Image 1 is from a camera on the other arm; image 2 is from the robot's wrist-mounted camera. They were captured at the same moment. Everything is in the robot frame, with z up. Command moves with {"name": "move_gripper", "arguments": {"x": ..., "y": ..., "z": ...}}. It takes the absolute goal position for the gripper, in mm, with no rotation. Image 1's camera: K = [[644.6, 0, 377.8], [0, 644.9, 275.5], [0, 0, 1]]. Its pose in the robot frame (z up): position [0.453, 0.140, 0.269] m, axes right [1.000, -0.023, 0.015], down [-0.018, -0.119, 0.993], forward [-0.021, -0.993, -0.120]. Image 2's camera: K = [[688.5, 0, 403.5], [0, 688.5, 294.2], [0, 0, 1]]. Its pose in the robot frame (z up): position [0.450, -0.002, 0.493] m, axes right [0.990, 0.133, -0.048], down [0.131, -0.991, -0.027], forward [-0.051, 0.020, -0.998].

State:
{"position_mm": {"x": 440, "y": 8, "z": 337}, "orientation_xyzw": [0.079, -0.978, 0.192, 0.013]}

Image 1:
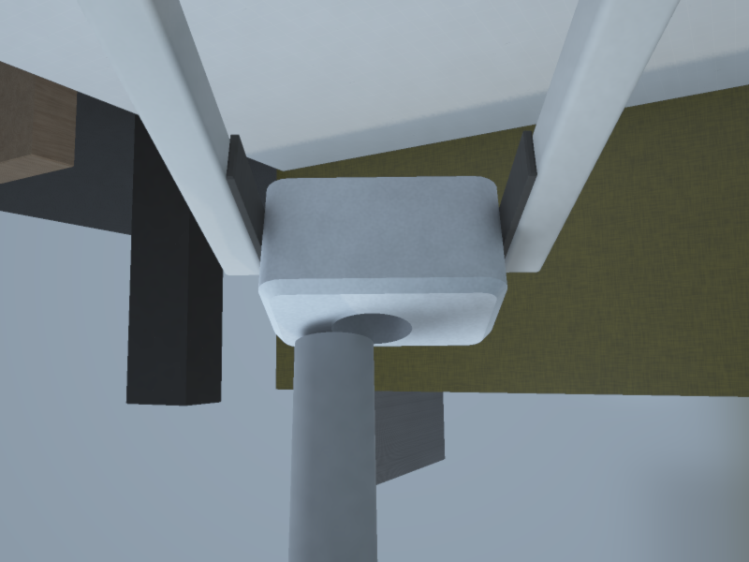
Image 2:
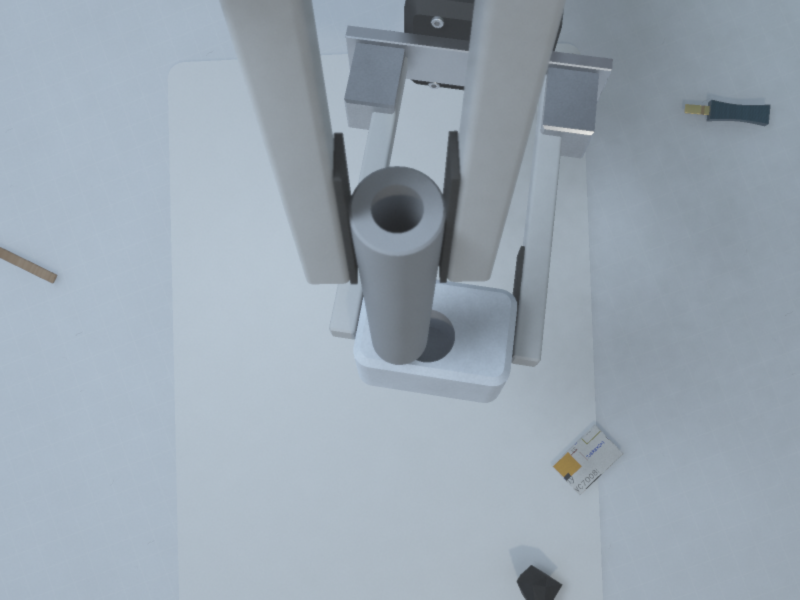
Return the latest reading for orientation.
[0.079, -0.978, 0.192, 0.013]

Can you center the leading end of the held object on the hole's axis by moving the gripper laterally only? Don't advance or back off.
{"name": "move_gripper", "arguments": {"x": 449, "y": 11, "z": 336}}
